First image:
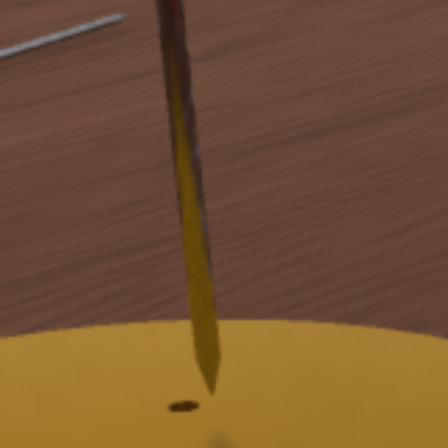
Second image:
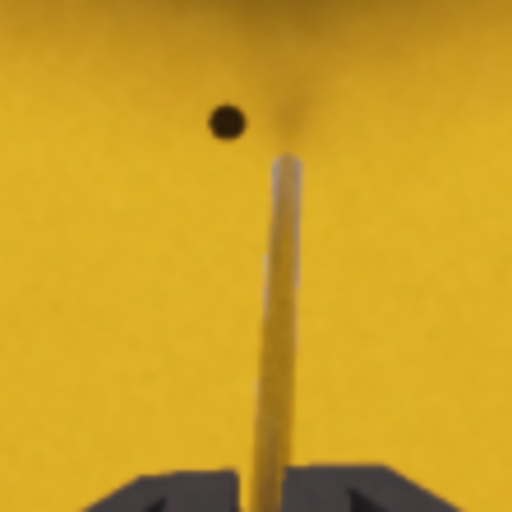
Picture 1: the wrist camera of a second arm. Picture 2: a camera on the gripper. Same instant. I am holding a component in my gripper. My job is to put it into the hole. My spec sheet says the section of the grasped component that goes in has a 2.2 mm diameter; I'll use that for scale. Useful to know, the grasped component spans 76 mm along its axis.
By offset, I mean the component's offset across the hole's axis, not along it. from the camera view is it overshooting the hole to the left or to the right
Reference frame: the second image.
to the right
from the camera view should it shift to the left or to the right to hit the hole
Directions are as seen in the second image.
to the left
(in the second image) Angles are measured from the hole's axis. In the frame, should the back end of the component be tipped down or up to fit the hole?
up
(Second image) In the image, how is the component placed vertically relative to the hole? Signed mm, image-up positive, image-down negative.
-1.8 mm
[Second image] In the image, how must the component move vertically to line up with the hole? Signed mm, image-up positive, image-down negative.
+1.8 mm
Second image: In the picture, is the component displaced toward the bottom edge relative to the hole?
Yes
